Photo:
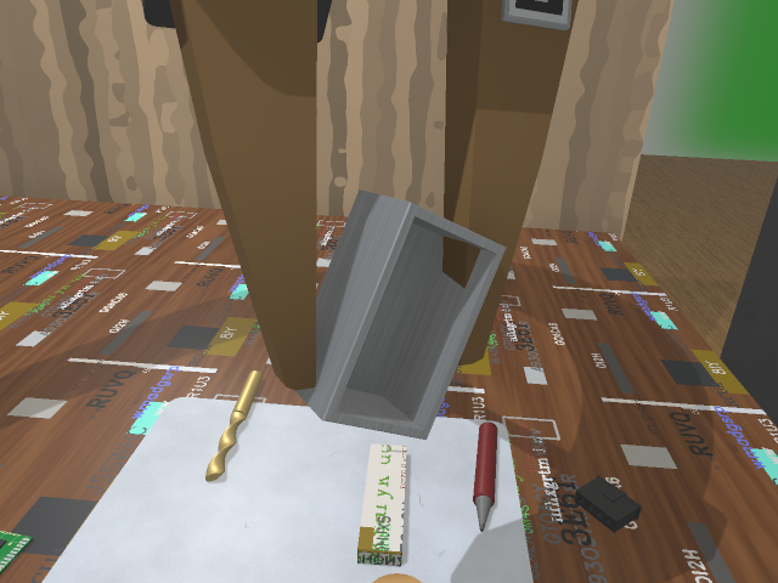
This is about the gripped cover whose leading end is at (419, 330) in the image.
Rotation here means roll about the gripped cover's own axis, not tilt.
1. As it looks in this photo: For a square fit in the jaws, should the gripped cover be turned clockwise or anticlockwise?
Anticlockwise
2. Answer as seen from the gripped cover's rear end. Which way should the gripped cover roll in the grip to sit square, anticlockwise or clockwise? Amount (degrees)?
Clockwise, 22.2°
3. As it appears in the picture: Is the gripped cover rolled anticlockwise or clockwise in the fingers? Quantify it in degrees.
Clockwise, 22.2°
